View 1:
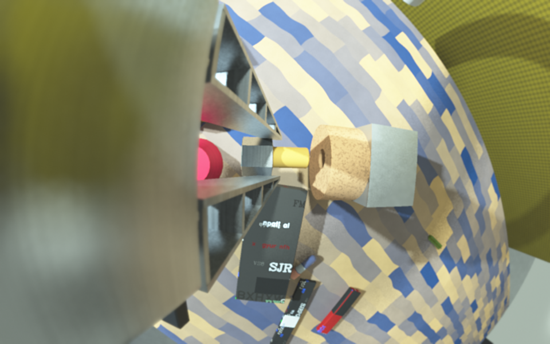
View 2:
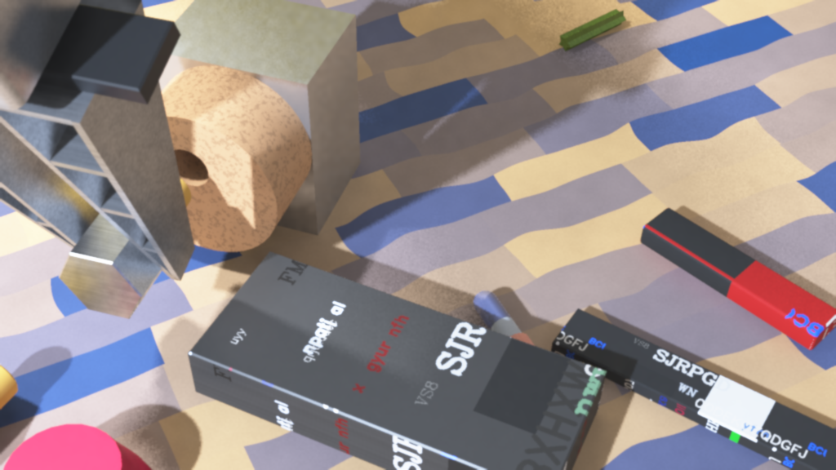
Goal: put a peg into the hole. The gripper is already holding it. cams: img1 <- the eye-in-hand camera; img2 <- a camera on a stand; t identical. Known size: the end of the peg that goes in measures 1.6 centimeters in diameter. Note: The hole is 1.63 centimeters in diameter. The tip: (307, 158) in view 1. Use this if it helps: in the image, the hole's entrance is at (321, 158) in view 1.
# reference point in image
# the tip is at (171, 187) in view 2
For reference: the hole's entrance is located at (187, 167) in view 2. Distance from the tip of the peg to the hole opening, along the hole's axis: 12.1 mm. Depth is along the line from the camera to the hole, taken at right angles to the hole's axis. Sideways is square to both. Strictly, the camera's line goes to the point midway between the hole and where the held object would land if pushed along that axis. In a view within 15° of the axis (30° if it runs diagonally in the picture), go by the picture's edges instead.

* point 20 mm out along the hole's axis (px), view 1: (296, 157)
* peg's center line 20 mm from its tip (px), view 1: (281, 157)
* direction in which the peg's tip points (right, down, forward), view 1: [1.00, 0.02, 0.09]
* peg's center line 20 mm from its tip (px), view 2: (143, 225)
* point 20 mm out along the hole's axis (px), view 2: (160, 203)
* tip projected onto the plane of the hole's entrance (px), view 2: (187, 166)
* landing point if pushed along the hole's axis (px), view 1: (321, 159)
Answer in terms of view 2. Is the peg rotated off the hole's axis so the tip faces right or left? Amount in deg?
left, 1°
